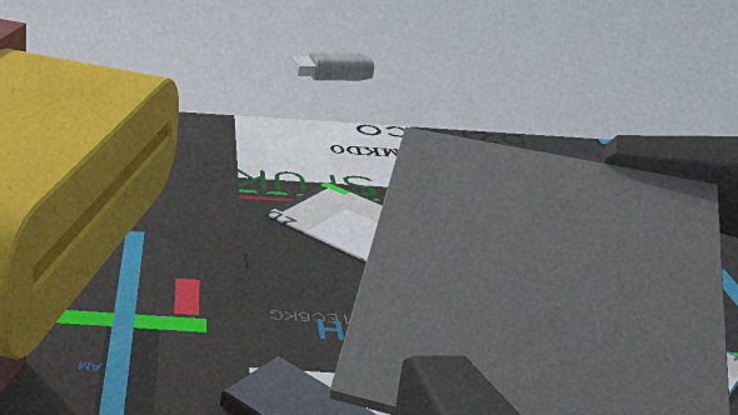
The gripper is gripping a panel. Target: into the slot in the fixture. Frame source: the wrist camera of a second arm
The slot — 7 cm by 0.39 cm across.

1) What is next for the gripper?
Turn the panel 18° clockwise, as seen from its back end. Then push it straight in.

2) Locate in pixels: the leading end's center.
(371, 245)

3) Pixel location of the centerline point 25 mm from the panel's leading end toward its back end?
(509, 276)

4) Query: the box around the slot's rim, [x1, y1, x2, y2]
[34, 120, 171, 288]

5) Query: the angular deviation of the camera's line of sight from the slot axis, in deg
71

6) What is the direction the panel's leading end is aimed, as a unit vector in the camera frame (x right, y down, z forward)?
[-0.94, -0.18, 0.28]

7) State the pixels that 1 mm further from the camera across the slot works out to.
1.6

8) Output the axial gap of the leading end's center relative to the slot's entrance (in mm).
52.2

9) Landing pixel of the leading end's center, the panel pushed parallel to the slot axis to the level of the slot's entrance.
(113, 190)
